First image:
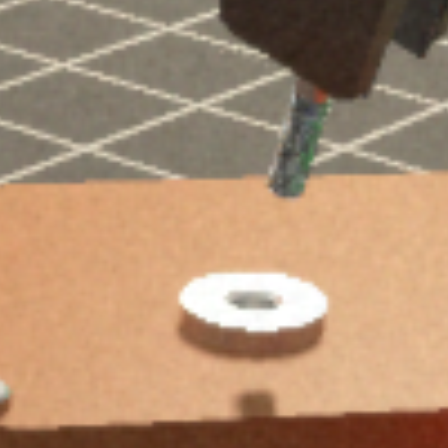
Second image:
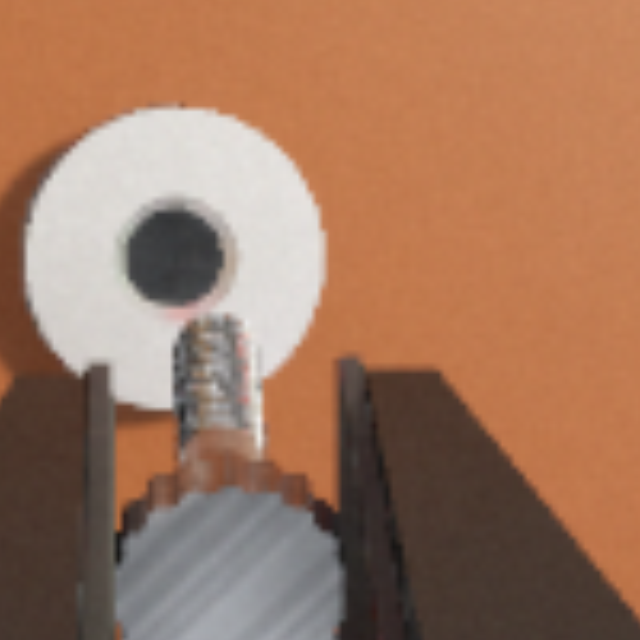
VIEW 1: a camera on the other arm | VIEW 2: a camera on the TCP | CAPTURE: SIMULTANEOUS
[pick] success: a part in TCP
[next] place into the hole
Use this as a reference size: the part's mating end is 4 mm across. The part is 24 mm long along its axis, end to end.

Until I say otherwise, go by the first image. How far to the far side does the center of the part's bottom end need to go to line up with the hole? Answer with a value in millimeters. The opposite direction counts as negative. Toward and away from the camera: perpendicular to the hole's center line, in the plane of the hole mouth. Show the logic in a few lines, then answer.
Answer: Tip at (285, 188), hole at (253, 299)
Gap along the axis ≈ 13.3 mm
Pushed straight in, it lands at (278, 309)
Its miss has a component of 8.4 px to the near side
Scale that way ≈ 3.72 px/mm
Offset = 8.4 / 3.72 = 2.3 mm
So: 2.3
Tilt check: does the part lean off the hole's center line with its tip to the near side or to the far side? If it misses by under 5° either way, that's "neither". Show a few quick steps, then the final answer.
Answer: If it were straight, the part would be seen about 70° from end-on
It's seen about 53° from end-on
Its rear end leans 70 - 53 = 17° to the near side, so its tip points to the far side
So: far side
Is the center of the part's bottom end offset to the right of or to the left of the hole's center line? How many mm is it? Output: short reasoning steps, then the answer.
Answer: Tip at (285, 188), hole at (253, 299)
Gap along the axis ≈ 13.3 mm
Pushed straight in, it lands at (278, 309)
Its miss has a component of 24.7 px right
Scale that way ≈ 9.54 px/mm
Offset = 24.7 / 9.54 = 2.6 mm
So: right, 2.6 mm
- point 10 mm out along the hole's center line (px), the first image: (258, 209)
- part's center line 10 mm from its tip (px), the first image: (308, 110)
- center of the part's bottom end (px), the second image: (214, 349)
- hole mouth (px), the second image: (176, 259)
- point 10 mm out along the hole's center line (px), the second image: (211, 271)
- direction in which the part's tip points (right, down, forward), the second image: [-0.02, -0.39, 0.92]
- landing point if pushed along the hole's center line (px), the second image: (168, 326)
